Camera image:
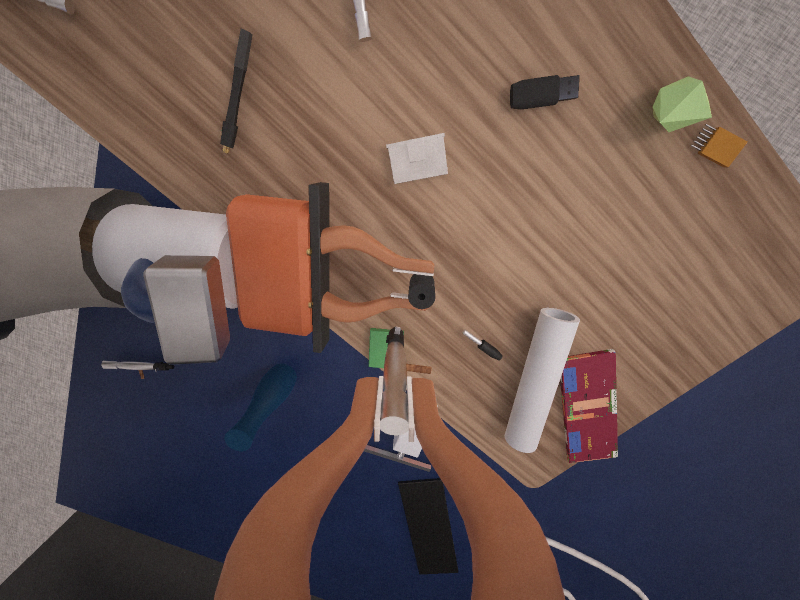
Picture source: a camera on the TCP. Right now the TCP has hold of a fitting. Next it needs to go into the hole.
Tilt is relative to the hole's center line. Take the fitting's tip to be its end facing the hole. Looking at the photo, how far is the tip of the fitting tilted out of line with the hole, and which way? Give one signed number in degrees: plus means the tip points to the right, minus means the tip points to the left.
-4°
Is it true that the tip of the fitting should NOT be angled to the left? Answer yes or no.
yes
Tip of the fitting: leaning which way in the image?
Left
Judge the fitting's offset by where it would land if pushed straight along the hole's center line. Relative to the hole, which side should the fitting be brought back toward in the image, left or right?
Right
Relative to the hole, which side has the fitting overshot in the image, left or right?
Left
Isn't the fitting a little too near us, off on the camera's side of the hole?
Yes
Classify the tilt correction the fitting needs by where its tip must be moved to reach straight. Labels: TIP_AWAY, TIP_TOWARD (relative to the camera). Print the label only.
TIP_TOWARD
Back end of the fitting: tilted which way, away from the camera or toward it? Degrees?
Toward the camera, 5°
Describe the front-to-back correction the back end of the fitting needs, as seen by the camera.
Leaning away from the camera
